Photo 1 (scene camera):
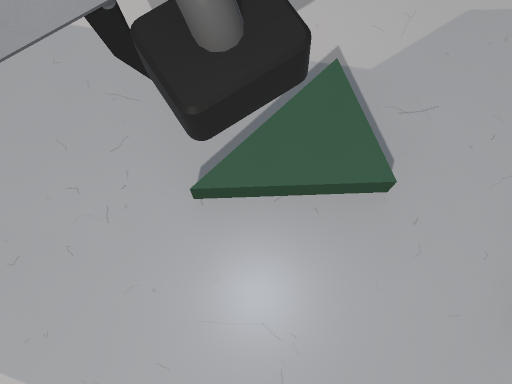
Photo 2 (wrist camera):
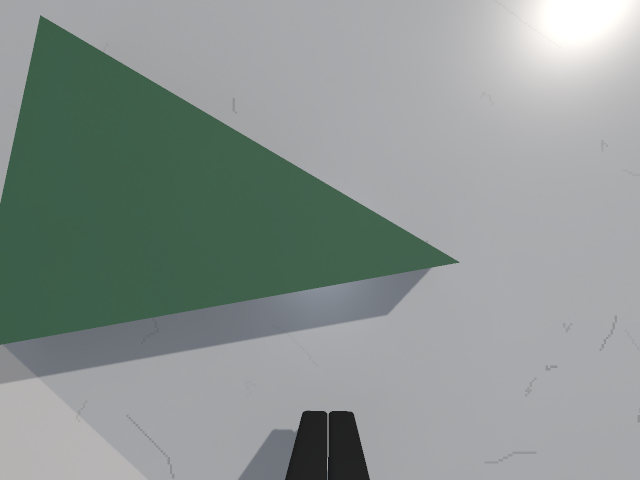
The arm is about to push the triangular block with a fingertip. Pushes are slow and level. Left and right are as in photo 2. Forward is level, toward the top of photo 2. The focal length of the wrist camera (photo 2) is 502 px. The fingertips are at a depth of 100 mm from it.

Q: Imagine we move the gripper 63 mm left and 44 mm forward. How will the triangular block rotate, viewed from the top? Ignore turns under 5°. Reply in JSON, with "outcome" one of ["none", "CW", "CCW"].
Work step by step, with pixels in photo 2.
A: The push goes from (327, 446) to (22, 226).
In photo 2, it goes mostly left.
The center of mass is at (171, 212).
The push's line passes below the center of mass.
Pushing left, below the center of mass, turns it clockwise.
Answer: {"outcome": "CW"}

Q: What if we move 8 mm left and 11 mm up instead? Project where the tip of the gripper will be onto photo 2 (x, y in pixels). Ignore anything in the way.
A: (285, 469)

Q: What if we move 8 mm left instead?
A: (288, 446)

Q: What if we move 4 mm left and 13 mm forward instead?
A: (307, 381)
